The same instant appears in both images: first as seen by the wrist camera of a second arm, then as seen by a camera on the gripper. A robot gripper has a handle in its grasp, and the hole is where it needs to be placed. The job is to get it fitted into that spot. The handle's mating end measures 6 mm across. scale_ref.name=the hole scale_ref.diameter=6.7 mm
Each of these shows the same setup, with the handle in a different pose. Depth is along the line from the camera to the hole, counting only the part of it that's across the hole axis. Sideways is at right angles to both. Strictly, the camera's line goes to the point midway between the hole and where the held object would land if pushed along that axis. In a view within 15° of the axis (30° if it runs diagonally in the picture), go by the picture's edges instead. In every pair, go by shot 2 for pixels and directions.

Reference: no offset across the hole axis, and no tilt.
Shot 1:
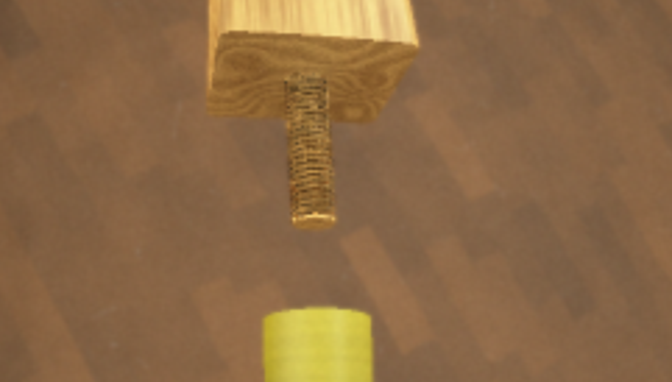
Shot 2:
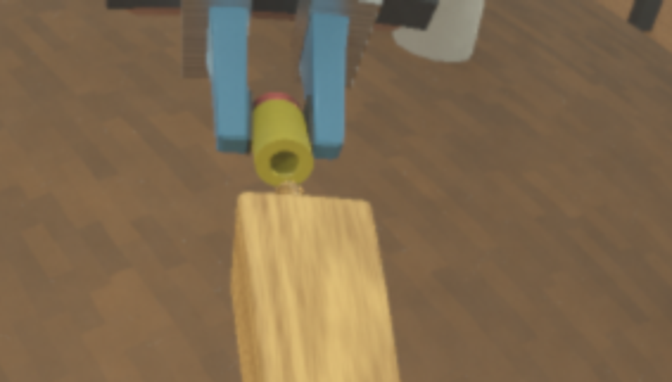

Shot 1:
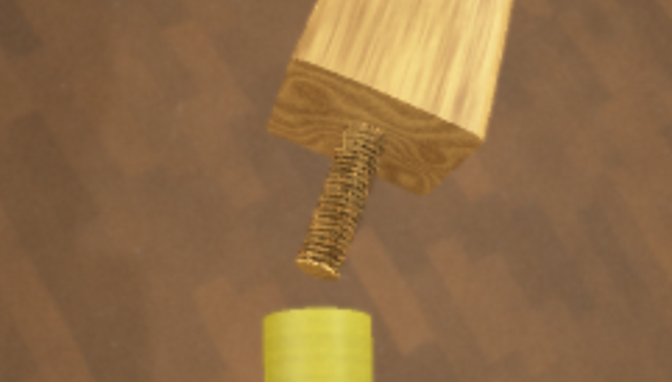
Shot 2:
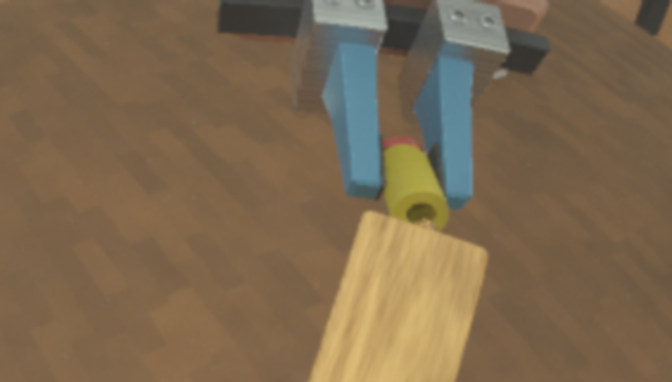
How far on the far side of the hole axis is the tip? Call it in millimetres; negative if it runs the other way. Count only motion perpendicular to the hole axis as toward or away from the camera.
-0.1
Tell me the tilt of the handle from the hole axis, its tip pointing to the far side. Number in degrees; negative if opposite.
+13.2
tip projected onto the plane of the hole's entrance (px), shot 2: (420, 215)
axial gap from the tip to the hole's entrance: 6.1 mm

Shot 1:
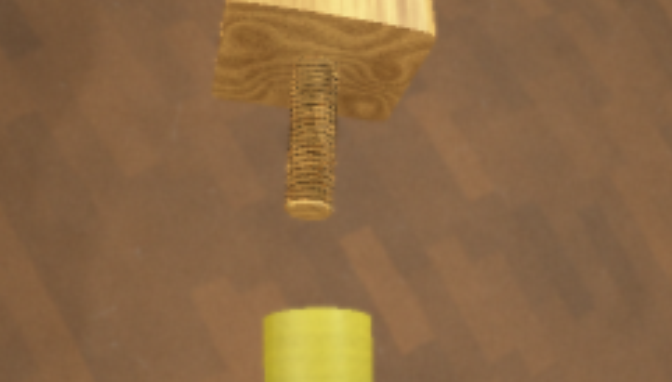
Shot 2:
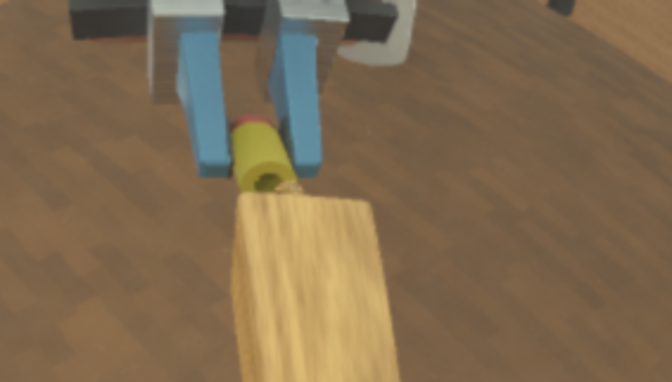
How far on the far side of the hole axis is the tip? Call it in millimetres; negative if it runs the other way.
-4.6
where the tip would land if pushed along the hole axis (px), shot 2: (278, 165)
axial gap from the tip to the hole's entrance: 12.0 mm
